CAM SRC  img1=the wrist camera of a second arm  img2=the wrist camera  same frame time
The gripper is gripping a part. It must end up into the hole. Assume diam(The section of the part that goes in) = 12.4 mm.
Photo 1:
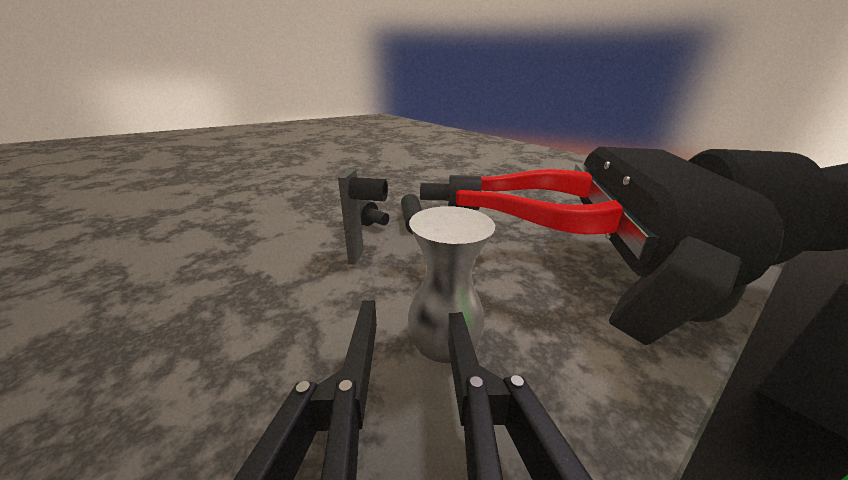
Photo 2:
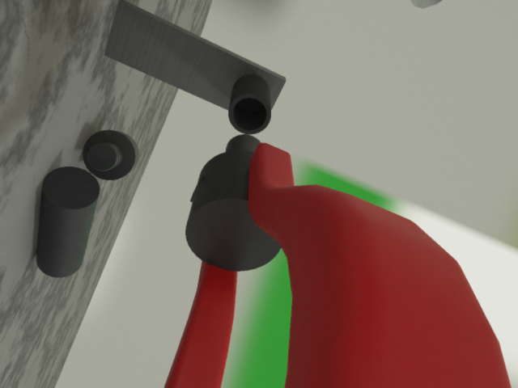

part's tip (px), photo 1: [420, 191]
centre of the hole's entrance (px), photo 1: [385, 190]
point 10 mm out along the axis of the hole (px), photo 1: [398, 191]
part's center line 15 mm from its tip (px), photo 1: [441, 191]
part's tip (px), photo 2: [245, 150]
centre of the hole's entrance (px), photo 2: [249, 114]
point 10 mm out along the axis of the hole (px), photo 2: [249, 124]
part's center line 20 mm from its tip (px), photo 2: [240, 185]
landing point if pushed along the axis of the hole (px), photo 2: [247, 121]
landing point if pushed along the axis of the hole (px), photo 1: [386, 188]
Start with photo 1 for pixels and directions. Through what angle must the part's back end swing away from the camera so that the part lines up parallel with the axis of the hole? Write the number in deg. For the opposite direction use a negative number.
-5
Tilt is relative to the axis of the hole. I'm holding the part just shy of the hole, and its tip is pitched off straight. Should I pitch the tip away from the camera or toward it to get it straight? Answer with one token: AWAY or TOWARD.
AWAY
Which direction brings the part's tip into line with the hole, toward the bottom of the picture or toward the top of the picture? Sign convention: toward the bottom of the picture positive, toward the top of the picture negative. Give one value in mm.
1.1
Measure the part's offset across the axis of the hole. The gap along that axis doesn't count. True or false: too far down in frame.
False
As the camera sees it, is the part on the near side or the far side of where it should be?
the far side
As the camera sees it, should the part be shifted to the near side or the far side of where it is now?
the near side
